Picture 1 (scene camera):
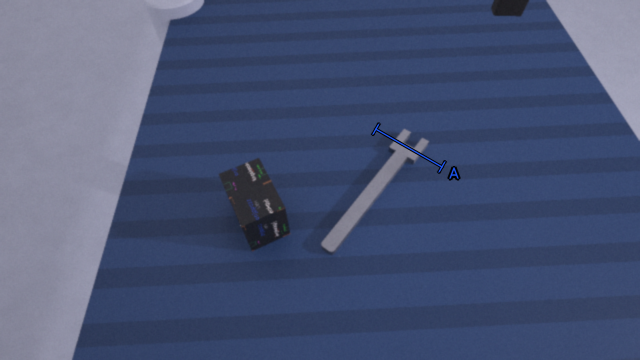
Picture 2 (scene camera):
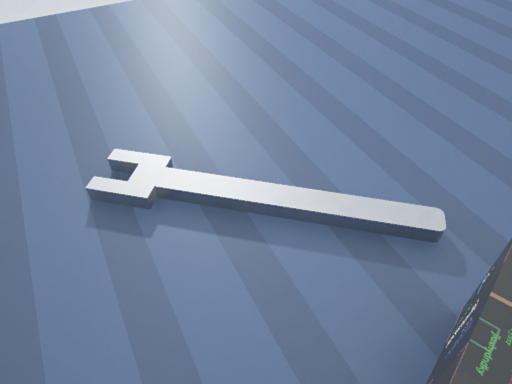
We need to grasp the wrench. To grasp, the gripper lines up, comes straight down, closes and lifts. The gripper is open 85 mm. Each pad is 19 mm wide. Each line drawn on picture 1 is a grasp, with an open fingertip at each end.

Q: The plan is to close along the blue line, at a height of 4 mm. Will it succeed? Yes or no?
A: Yes
